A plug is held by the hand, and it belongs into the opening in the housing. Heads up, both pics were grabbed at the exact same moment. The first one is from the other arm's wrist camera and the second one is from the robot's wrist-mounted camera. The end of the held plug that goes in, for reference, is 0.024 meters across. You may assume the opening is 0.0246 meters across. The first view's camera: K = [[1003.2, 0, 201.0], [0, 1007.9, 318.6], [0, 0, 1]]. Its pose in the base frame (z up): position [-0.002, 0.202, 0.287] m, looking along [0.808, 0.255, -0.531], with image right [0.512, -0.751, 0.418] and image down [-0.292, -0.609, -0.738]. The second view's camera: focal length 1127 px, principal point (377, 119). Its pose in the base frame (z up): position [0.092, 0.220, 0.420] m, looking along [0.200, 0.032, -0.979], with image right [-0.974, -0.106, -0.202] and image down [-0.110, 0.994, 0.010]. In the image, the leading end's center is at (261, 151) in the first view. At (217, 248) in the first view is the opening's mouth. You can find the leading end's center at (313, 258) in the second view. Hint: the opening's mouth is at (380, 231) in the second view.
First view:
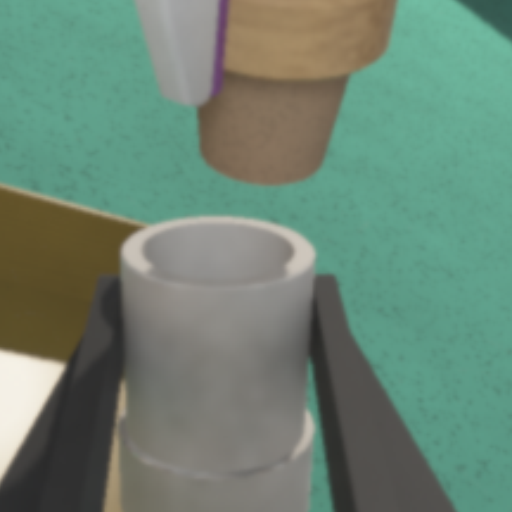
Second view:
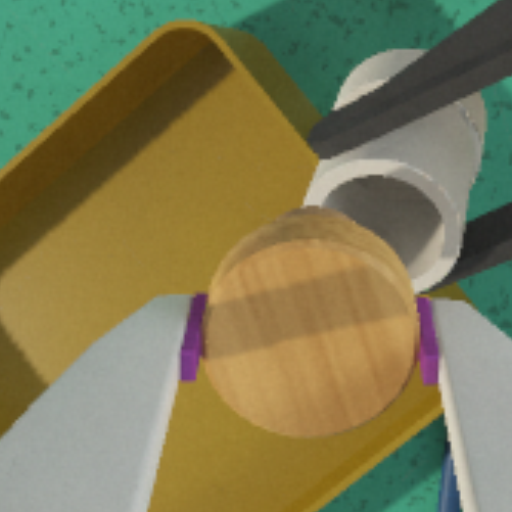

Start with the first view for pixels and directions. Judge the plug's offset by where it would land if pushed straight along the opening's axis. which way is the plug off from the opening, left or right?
right
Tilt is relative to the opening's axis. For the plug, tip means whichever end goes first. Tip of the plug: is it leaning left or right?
Left.
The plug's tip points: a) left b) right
a
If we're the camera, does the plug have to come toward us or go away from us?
toward us
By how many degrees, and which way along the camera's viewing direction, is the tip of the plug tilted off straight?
14° away from the camera
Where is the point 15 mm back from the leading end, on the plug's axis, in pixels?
(271, 64)
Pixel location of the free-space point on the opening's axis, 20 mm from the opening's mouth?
(219, 125)
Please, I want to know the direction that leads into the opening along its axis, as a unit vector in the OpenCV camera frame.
[0.00, 0.90, 0.43]
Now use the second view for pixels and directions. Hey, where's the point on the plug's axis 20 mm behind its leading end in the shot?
(311, 308)
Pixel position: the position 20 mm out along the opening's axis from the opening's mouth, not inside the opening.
(363, 293)
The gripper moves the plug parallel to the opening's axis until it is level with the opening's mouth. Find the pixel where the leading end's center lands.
(327, 217)
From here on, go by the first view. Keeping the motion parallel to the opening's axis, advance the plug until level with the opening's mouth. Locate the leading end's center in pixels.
(259, 232)
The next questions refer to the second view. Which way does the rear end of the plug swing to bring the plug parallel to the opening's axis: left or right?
left
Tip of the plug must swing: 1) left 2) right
2
